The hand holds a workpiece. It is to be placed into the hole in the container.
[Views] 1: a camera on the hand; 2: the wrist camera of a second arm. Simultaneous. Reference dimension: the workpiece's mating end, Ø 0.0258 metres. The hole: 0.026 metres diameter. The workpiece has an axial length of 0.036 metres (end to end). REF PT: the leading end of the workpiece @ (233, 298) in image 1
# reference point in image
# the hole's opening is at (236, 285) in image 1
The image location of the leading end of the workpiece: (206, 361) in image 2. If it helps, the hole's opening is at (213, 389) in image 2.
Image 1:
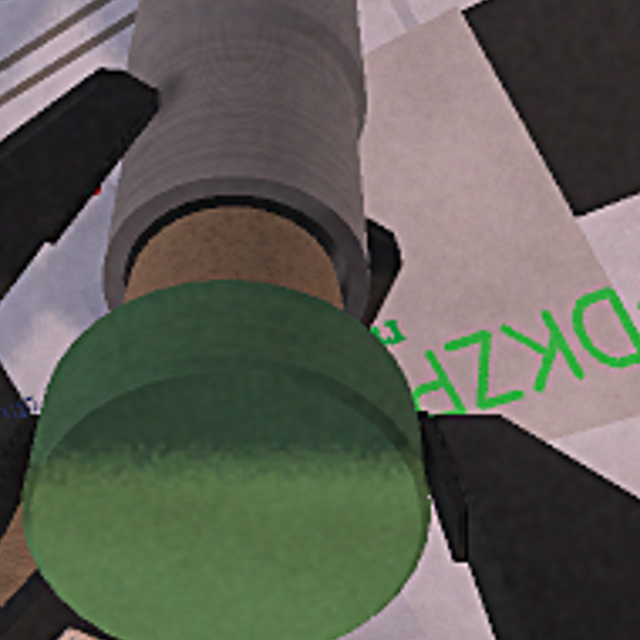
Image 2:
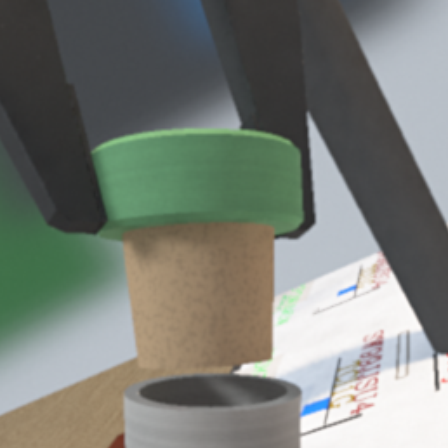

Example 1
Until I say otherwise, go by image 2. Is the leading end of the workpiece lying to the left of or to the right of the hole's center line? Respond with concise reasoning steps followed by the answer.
Leading end at (206, 361), hole at (213, 389)
Gap along the axis ≈ 4.7 mm
Pushed straight in, it lands at (206, 387)
Its miss has a component of 7.1 px to the left
Scale that way ≈ 5.67 px/mm
Offset = 7.1 / 5.67 = 1.3 mm
So: Left
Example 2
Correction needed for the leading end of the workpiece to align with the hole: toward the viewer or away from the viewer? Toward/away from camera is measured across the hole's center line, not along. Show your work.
Image 2: leading end at (206, 361), hole at (213, 389)
Image 1: leading end at (233, 298), hole at (236, 285)
Let g be the gap along the axis, d the offset away from image 2's camera, and s the offset to the right in image 2
s ≈ -1.3 mm
In image 2 it looks 4.9 mm out along the axis: 0.98 g + 0.21 d = 4.9
In image 1 it looks 1.4 mm out along the axis: 0.64 g - 0.66 d + 0.4 s = 1.4
Solving: g = 4.7 mm, d = 1.6 mm
So: Toward
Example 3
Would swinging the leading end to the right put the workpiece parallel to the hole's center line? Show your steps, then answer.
Leading end at (206, 361)
30 mm back along its center line: (196, 188)
If it were straight, that would be at (204, 186)
The difference has a component of 8.2 px to the left
At about 5.89 px/mm, that's 8.2 / 5.89 = 1.4 mm
Its back end leans asin(1.4 / 30) = 3° that way, so its leading end points to the right
So: No
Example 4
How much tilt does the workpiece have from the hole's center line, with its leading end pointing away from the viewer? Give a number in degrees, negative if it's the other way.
-5
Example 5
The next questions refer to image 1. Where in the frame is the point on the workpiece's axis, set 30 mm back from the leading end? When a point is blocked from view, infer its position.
(227, 483)
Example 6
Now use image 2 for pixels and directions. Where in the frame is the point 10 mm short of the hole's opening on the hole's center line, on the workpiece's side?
(213, 333)
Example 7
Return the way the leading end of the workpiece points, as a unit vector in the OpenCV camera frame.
[0.05, 0.99, 0.10]
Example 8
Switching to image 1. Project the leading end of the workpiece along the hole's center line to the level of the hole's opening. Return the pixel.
(235, 271)
